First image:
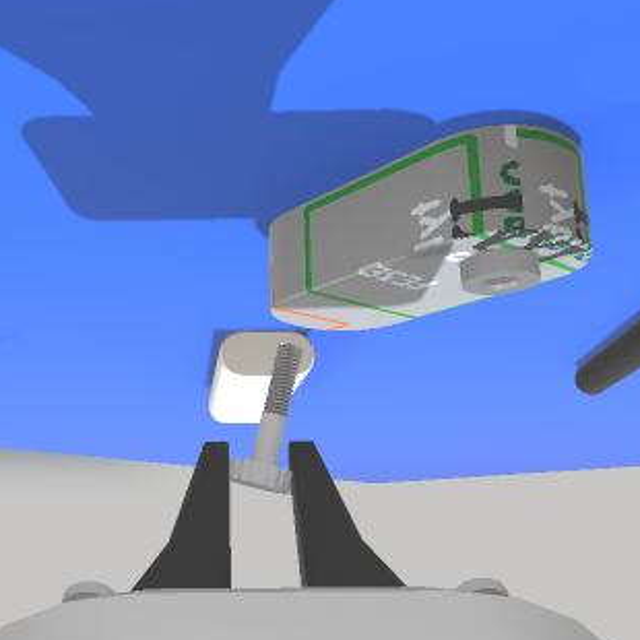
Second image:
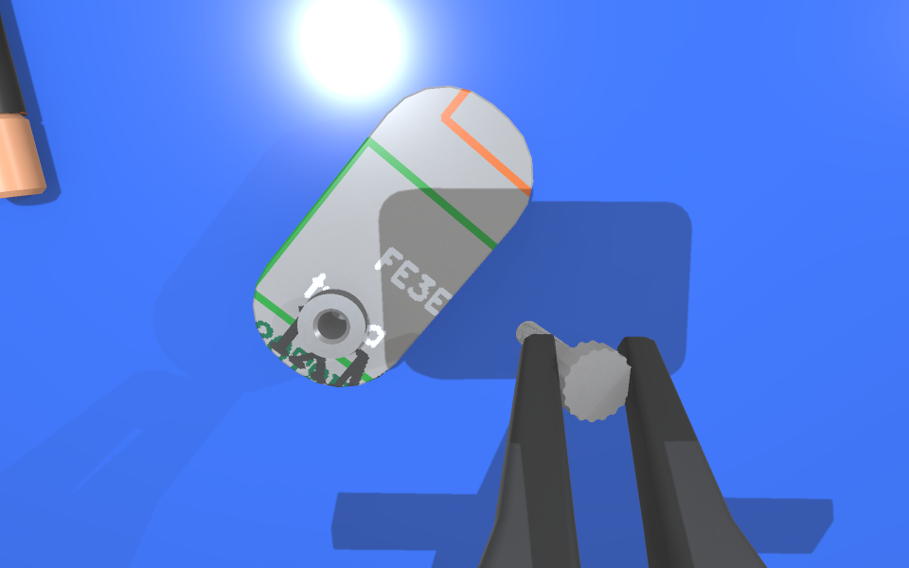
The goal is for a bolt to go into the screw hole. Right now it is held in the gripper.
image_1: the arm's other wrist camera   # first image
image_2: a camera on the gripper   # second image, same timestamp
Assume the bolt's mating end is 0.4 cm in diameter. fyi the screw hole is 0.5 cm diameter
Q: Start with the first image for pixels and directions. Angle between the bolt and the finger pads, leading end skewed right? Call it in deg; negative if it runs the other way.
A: 14
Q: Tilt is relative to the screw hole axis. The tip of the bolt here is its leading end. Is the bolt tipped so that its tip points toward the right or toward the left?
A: Its tip points toward the right.
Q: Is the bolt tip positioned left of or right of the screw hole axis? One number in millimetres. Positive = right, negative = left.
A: -31.6
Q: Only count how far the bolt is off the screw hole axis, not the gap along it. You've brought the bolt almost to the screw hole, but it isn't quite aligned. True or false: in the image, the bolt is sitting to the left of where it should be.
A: True
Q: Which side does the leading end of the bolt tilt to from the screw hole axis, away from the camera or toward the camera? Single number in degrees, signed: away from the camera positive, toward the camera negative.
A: 3
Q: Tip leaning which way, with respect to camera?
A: Away from the camera.
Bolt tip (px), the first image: (290, 346)
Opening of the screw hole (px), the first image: (500, 283)
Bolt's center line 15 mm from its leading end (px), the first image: (268, 441)
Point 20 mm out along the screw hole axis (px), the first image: (511, 414)
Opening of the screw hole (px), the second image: (331, 326)
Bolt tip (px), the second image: (527, 332)
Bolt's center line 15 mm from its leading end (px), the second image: (572, 366)
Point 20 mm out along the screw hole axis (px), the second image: (307, 368)
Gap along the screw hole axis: 8.9 mm
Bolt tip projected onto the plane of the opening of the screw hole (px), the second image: (518, 317)
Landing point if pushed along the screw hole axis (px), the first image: (289, 290)
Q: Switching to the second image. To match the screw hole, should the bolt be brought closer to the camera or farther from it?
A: Farther
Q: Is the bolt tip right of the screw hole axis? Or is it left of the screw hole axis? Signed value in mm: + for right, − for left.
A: 31.8
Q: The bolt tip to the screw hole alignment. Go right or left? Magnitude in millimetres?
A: Left, 31.8 mm
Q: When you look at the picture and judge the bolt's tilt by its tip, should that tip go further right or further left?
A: The tip should go further right.
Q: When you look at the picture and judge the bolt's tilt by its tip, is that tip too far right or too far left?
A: The tip is too far left.
